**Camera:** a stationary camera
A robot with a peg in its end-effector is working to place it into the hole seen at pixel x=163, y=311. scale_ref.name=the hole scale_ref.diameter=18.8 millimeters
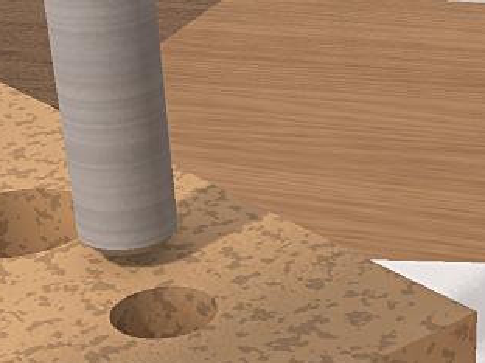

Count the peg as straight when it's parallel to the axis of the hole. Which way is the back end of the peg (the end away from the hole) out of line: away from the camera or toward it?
Away from the camera

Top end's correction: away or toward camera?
toward

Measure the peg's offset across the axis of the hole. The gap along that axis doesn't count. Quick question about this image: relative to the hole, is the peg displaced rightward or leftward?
It's displaced leftward.

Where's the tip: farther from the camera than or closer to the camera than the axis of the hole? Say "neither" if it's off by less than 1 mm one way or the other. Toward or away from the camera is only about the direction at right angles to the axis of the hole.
Farther

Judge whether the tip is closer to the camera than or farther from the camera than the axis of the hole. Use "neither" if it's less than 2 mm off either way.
Farther
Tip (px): (129, 239)
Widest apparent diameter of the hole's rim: 108 px
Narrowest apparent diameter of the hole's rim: 51 px
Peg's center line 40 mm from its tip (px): (102, 20)
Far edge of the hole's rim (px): (160, 287)
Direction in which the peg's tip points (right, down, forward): [0.05, 0.83, 0.55]
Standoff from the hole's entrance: 3.2 mm
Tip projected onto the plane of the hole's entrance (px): (131, 254)
